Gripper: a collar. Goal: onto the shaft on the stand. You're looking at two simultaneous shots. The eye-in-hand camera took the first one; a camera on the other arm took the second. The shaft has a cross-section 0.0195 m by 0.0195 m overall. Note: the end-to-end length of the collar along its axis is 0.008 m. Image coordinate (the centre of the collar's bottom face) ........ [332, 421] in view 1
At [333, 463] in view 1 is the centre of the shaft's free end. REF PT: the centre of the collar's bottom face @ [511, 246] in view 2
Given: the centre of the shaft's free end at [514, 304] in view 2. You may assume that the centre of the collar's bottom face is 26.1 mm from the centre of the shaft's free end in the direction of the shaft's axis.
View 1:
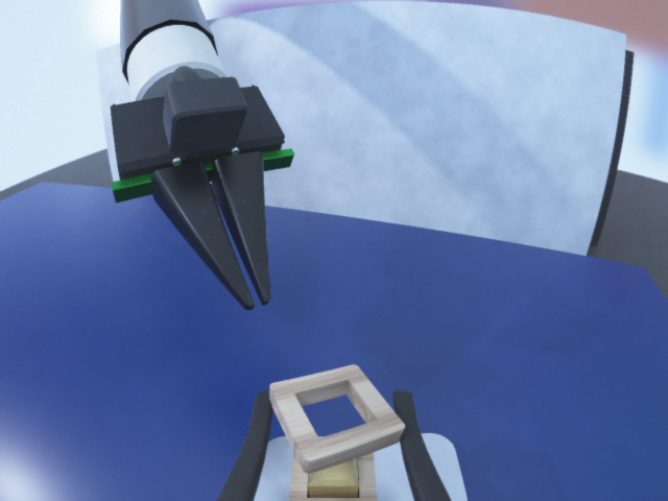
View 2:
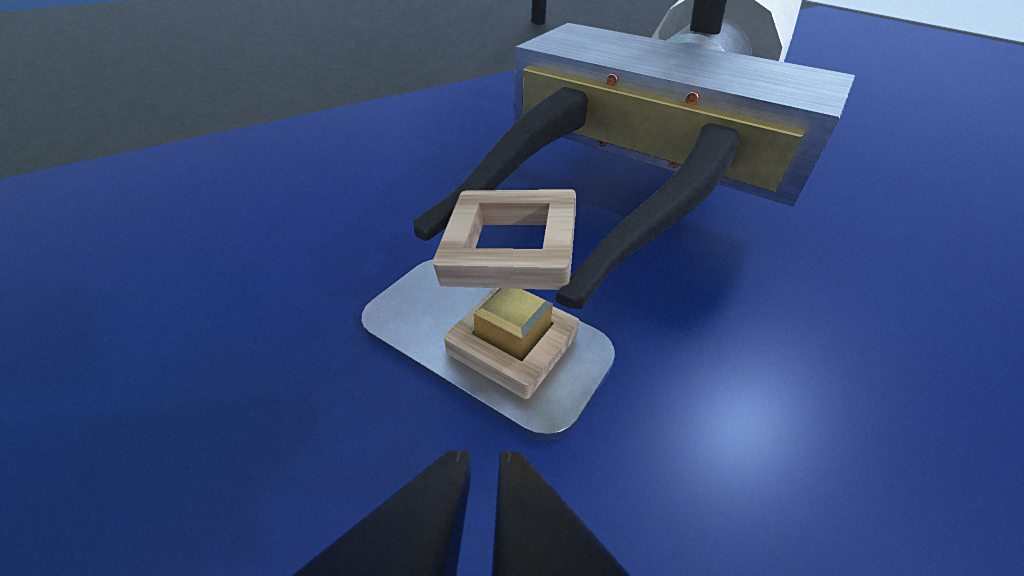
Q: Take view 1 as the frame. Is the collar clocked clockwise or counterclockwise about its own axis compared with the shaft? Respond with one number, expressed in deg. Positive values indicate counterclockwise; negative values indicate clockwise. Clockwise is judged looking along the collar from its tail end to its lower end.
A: 25.4

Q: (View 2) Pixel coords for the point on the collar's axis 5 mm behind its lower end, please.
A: [509, 233]

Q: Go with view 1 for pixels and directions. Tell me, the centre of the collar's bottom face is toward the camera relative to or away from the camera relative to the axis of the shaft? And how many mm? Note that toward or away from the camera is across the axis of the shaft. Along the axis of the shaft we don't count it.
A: away, 2.9 mm

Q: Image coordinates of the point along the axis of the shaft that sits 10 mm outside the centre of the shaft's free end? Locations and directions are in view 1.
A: [333, 451]

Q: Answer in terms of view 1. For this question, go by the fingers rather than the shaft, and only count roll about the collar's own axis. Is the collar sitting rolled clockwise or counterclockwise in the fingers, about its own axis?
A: counterclockwise

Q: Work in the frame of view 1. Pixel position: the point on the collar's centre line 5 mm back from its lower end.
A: [334, 412]

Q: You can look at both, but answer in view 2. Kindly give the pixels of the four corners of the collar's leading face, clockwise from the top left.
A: [466, 211], [575, 211], [569, 291], [437, 287]

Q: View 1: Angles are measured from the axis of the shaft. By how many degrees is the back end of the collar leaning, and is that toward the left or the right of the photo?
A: 5.6°, toward the right.

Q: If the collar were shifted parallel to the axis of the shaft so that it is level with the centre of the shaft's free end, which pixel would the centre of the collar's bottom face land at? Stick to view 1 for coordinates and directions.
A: [332, 457]

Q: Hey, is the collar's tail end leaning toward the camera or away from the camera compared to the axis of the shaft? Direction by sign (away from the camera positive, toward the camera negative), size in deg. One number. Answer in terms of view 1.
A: 5.1

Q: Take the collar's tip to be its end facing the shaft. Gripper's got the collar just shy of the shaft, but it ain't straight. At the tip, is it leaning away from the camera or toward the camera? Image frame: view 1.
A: Toward

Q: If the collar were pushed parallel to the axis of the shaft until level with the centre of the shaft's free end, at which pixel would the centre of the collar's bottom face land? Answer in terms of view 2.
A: [509, 309]

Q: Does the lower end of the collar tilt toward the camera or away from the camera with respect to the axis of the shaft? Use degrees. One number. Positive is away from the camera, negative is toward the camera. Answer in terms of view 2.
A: 1.3

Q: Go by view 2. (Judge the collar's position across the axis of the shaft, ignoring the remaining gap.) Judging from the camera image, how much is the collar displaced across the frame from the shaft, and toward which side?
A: 1.4 mm toward the left

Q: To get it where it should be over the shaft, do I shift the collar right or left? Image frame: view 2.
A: right
